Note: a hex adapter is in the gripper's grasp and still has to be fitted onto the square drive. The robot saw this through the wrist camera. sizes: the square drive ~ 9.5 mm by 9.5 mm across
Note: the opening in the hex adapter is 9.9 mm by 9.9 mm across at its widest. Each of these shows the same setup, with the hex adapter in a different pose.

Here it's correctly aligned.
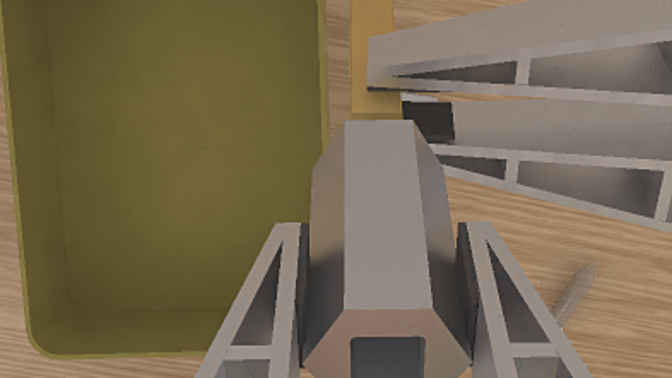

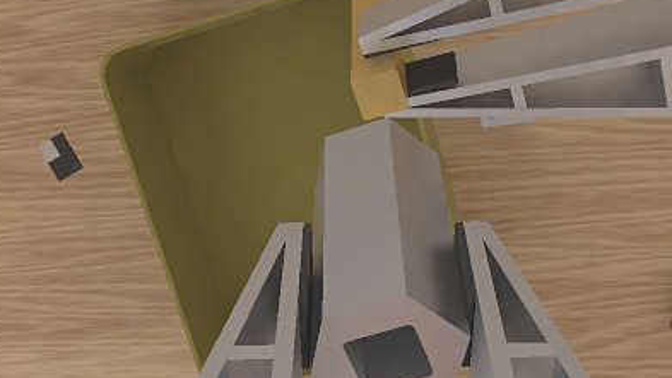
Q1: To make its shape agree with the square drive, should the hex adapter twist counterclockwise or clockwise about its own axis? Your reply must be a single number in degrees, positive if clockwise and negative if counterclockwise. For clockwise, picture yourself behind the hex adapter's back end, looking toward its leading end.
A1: 2
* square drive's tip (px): (379, 95)

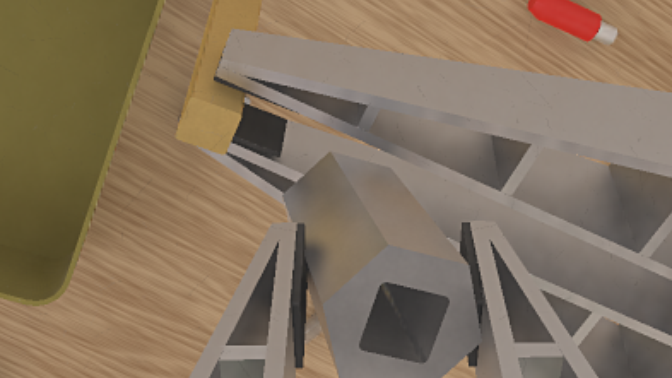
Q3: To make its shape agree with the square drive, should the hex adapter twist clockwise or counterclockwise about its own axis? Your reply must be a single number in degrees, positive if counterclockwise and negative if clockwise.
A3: -3
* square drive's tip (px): (208, 126)

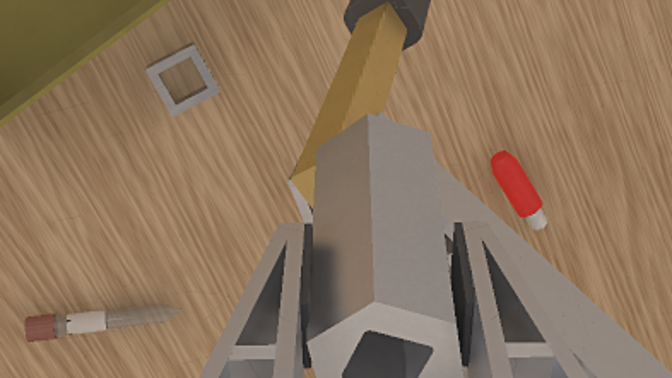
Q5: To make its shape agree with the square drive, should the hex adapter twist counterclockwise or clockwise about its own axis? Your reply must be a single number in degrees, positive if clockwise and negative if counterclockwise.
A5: 35
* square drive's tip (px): (325, 187)

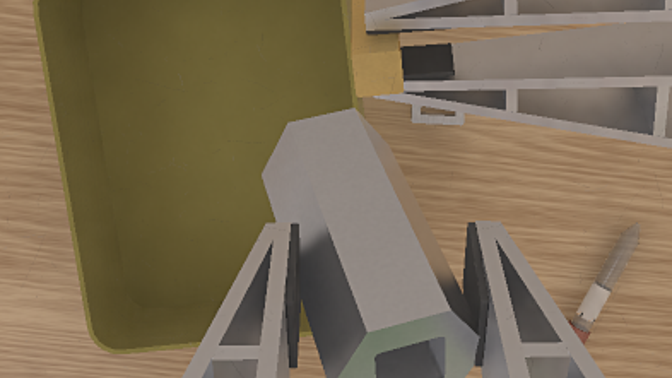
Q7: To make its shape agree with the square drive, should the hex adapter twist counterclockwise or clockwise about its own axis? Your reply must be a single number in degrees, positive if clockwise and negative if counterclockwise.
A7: -2
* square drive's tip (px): (378, 74)

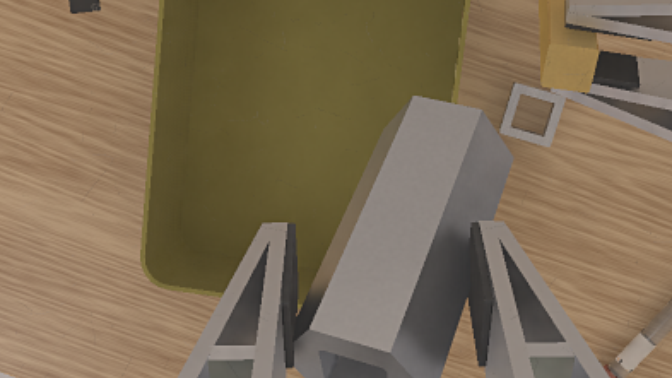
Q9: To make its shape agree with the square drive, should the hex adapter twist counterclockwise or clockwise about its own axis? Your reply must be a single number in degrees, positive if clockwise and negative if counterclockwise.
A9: 4
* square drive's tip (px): (569, 68)

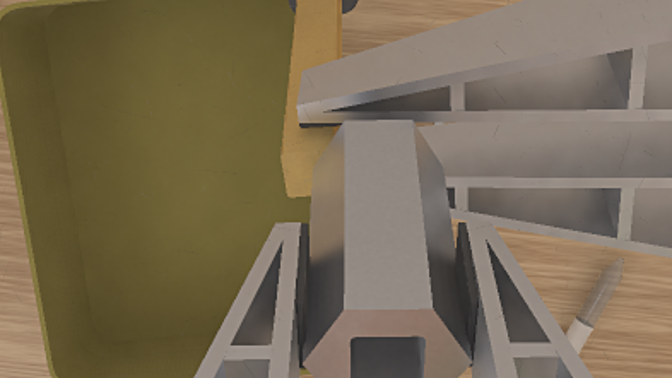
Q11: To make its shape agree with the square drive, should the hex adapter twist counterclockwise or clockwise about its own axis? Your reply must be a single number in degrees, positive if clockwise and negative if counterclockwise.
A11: -5
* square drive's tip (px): (310, 173)

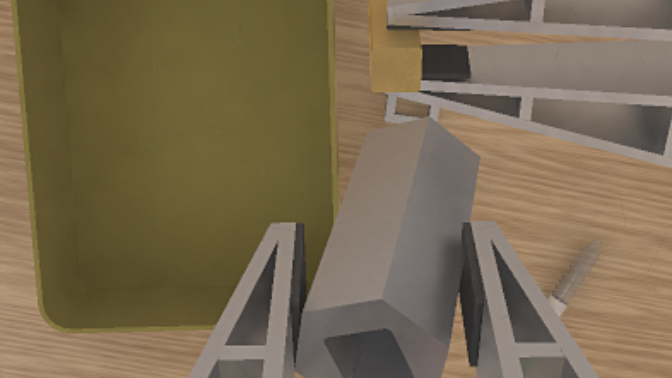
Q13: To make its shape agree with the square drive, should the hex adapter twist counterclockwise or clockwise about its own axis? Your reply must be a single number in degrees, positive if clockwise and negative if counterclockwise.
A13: 22
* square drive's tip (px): (396, 70)
